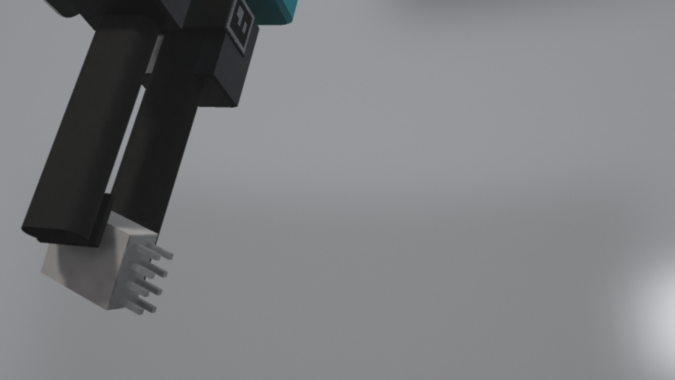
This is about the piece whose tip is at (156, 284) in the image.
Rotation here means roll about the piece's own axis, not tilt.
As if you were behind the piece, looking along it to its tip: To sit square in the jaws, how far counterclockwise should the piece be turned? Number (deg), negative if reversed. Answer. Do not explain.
26
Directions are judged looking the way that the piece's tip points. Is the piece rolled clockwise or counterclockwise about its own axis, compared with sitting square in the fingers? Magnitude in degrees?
26° clockwise
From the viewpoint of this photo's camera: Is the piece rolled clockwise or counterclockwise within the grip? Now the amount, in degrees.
26° counterclockwise
